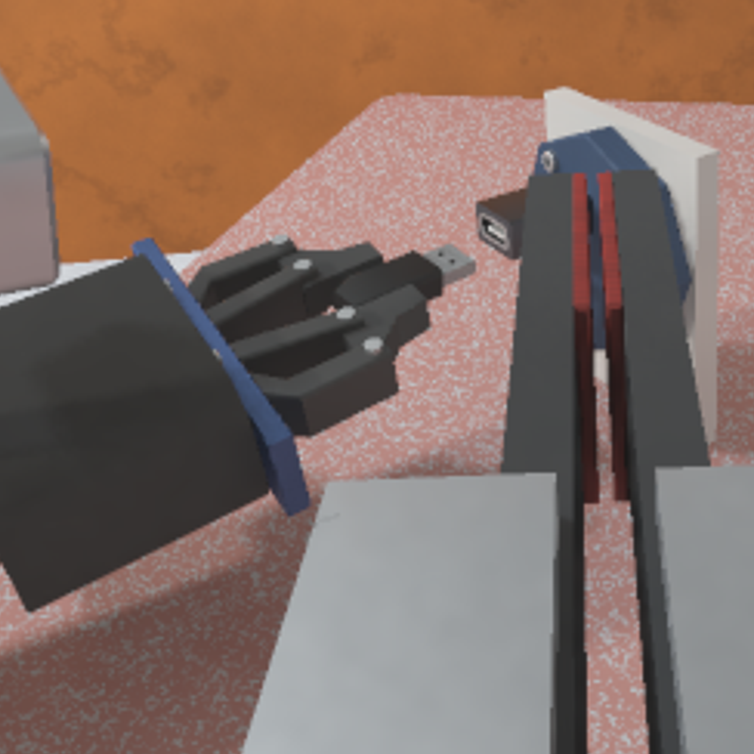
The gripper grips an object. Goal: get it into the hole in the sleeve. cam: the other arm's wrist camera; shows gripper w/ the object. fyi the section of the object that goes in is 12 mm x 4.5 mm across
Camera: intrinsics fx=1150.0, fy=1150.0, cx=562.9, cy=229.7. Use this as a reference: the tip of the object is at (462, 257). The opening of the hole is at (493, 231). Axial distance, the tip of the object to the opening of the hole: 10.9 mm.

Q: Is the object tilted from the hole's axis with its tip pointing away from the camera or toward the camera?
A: away

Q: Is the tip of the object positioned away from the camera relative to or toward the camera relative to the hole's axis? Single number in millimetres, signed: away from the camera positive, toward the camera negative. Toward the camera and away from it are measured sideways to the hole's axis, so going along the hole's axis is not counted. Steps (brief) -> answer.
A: Tip at (462, 257), hole at (493, 231)
Gap along the axis ≈ 10.9 mm
Pushed straight in, it lands at (495, 247)
Its miss has a component of 3.6 px away from the camera
Scale that way ≈ 1.52 px/mm
Offset = 3.6 / 1.52 = 2.4 mm
Answer: 2.4
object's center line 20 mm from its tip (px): (405, 282)
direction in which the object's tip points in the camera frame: [0.73, -0.32, 0.60]
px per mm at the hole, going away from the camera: 1.5
